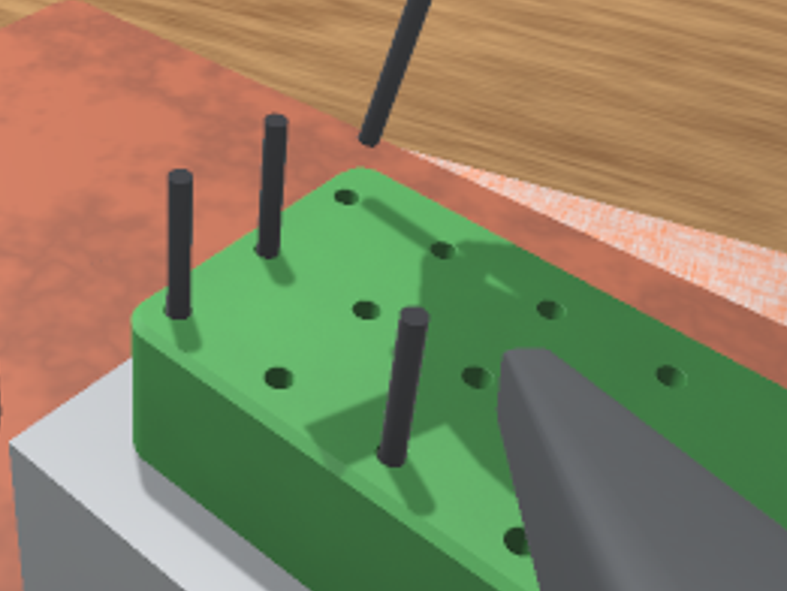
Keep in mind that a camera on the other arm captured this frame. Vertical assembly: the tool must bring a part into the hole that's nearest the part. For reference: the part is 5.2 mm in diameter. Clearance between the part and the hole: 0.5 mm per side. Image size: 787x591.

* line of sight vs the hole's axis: 53 degrees
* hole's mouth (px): (346, 196)
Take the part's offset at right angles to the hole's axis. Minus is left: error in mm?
3.6 mm
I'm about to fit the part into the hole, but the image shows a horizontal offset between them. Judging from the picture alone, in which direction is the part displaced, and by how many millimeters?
Right, 3.6 mm.
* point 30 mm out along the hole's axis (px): (358, 91)
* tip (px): (368, 139)
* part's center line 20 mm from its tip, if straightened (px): (377, 66)
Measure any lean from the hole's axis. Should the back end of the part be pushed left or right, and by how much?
Left, 11°
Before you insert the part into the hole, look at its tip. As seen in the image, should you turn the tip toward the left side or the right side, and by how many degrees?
The right side, 11 degrees
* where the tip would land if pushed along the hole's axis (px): (362, 193)
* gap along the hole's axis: 15.8 mm
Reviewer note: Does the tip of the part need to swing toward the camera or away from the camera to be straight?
The tip needs to swing 4° toward the camera.
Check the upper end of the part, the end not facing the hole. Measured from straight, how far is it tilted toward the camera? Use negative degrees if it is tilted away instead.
4°
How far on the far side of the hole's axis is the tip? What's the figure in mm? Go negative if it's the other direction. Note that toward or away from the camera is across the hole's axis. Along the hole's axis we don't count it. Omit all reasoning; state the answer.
1.9
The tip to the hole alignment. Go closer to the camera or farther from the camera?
closer
